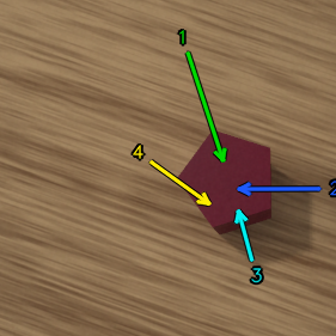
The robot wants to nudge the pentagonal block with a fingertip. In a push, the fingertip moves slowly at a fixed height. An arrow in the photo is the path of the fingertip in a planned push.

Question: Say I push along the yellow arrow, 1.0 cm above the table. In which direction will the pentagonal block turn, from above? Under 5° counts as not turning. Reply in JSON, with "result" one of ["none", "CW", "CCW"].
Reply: {"result": "CCW"}
